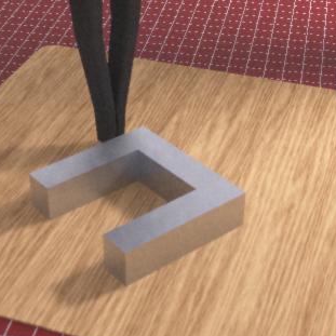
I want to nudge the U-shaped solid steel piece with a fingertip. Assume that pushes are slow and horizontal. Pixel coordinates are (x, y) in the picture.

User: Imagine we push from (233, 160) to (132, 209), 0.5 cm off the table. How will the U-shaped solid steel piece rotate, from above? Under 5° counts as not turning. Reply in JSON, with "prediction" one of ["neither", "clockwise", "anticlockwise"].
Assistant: {"prediction": "neither"}
